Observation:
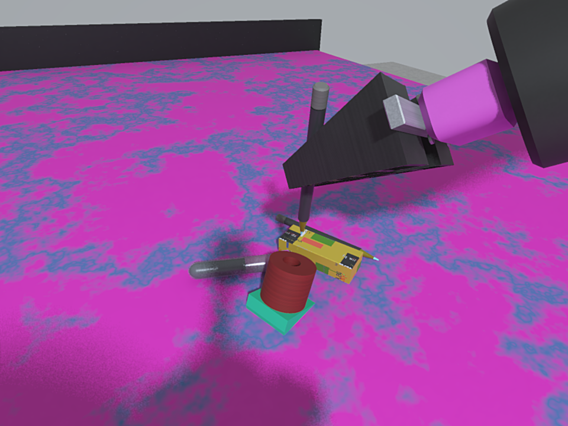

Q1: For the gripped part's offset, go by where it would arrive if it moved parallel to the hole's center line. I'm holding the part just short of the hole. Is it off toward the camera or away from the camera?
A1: It's off toward the camera.
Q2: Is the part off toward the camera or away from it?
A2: toward
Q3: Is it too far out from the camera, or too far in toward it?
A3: Too far in toward the camera, 8.5 mm.
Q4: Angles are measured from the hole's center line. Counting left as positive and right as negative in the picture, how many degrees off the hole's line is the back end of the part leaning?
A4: 5°
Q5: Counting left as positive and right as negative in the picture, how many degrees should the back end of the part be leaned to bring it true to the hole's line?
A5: -5°
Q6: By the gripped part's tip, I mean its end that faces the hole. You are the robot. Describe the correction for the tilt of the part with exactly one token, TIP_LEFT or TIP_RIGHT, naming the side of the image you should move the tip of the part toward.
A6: TIP_LEFT
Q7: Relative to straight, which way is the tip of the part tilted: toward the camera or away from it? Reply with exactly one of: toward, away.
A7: away
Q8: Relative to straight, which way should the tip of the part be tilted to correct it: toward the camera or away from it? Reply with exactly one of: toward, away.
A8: toward
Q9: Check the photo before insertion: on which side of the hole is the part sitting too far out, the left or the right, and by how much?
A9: The right, 1.5 mm
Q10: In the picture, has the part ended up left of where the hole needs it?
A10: No
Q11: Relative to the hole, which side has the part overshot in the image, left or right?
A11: Right
